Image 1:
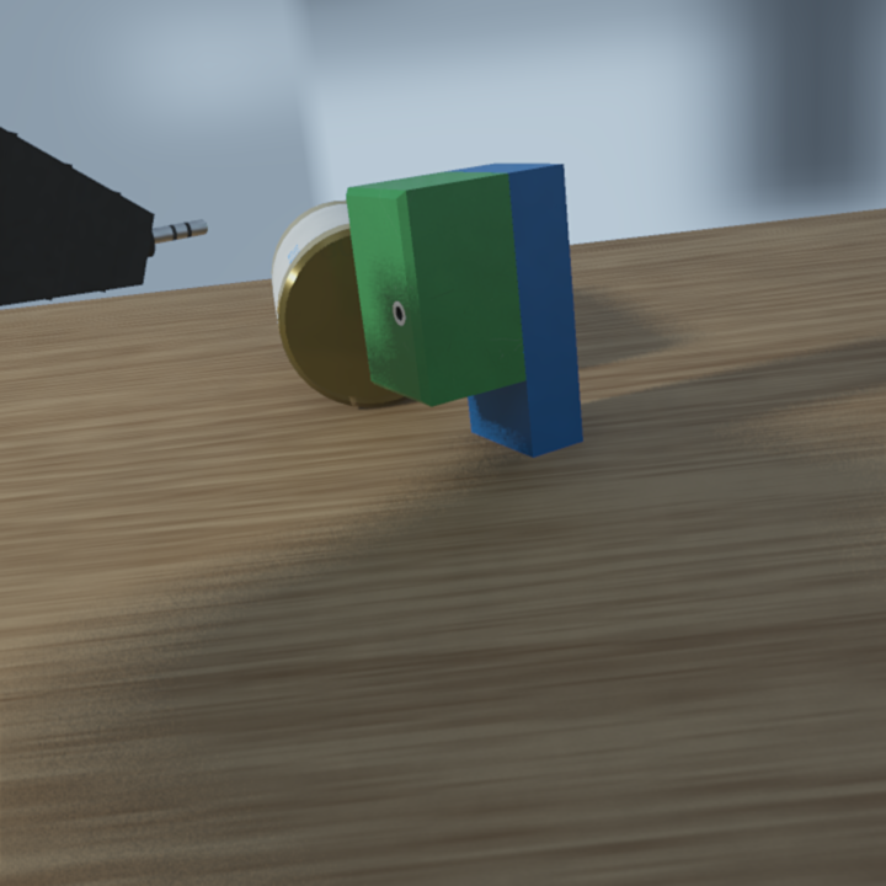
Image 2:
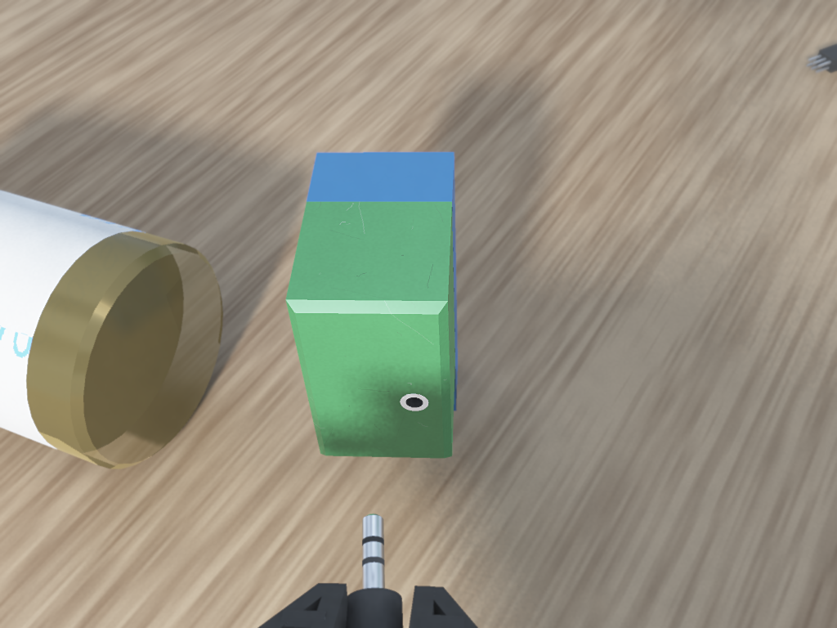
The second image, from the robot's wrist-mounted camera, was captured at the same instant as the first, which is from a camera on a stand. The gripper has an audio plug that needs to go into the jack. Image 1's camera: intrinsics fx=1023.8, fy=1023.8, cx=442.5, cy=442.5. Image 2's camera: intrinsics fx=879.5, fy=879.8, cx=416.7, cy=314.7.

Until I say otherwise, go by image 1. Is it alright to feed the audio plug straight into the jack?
Not yet. Swing the audio plug's back end 5° further from the camera, pivoting on its tip. Shift the audio plug 29 mm toward the bottom of the picture and 2 mm further from the camera. Then slide it straight in.
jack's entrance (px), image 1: (399, 313)
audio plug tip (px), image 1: (205, 226)
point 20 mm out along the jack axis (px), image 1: (328, 329)
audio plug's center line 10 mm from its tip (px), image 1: (164, 234)
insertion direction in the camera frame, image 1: [0.85, -0.26, 0.45]
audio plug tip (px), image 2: (372, 517)
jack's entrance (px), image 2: (414, 402)
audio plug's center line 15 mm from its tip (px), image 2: (373, 606)
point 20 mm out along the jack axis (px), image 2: (408, 480)
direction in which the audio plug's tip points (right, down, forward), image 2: [-0.04, -0.74, 0.67]
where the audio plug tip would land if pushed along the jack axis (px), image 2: (392, 313)
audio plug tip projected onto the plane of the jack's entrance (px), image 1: (379, 196)

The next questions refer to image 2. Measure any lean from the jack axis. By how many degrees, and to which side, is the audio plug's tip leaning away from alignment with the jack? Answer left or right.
6 degrees, left

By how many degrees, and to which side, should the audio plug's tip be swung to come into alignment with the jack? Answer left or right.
6 degrees, right
